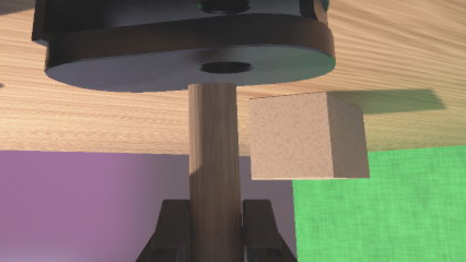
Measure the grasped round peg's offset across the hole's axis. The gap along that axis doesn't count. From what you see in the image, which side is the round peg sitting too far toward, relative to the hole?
The left
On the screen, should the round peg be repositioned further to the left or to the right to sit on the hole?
It should be repositioned further to the right.
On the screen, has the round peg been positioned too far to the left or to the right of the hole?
It has been positioned too far to the left.
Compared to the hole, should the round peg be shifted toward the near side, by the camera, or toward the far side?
Toward the near side, 3.2 mm.
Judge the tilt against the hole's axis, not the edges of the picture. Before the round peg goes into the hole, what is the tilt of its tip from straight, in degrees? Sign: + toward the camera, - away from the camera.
+5°
